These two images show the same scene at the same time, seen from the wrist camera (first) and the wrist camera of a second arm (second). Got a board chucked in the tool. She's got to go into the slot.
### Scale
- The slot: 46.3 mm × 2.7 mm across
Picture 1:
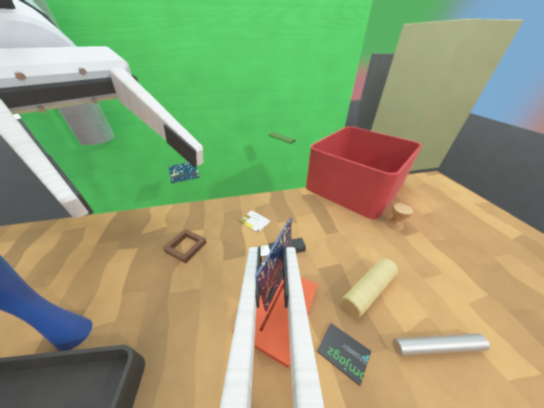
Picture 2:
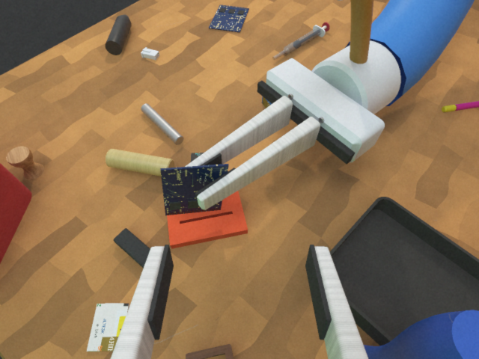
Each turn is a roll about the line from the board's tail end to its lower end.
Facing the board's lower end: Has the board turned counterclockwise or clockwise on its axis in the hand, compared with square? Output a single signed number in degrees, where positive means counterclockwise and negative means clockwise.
27.9
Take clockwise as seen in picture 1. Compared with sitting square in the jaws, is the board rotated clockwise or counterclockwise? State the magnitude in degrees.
clockwise, 27.9°
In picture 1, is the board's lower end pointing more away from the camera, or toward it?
away
